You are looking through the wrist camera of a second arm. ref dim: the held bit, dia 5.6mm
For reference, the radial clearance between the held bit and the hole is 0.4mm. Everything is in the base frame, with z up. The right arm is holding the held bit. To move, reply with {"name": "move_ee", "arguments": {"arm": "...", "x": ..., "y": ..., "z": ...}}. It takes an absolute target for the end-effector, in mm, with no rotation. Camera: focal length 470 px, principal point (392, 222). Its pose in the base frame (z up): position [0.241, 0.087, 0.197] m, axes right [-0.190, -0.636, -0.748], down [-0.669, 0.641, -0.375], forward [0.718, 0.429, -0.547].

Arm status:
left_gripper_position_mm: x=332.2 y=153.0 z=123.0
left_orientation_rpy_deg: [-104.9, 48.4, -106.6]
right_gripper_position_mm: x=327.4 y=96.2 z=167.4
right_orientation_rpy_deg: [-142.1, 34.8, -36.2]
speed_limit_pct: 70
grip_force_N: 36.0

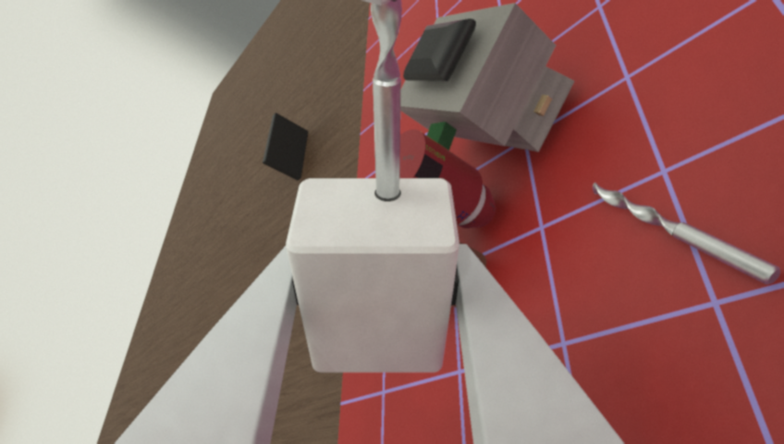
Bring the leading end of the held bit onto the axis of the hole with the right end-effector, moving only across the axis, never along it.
{"name": "move_ee", "arguments": {"arm": "right", "x": 327.4, "y": 96.2, "z": 167.4}}

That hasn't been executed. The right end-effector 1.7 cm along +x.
{"name": "move_ee", "arguments": {"arm": "right", "x": 344.4, "y": 96.2, "z": 167.4}}
